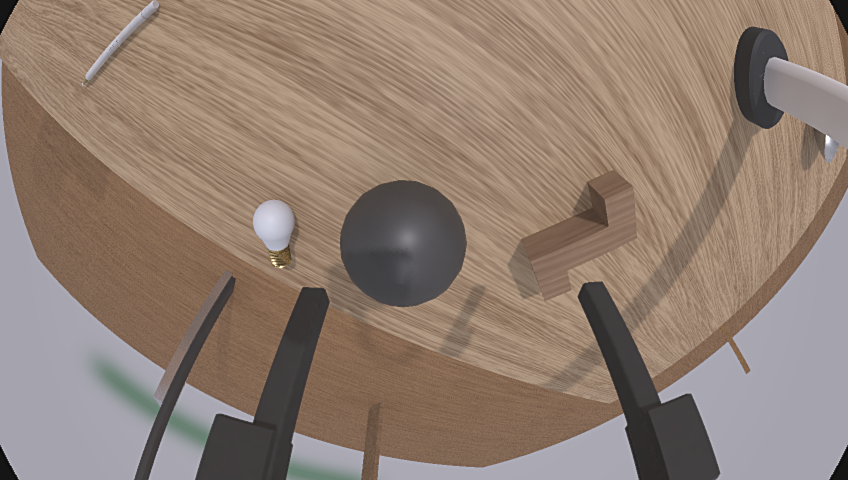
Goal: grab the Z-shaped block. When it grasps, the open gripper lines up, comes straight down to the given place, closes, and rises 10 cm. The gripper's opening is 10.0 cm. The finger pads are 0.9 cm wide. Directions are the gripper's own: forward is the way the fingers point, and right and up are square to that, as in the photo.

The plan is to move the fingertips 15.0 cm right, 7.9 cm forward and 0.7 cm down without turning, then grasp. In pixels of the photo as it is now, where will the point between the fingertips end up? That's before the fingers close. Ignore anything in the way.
[647, 210]

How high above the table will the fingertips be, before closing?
1.5 cm

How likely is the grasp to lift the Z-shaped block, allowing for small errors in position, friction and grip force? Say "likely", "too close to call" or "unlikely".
likely
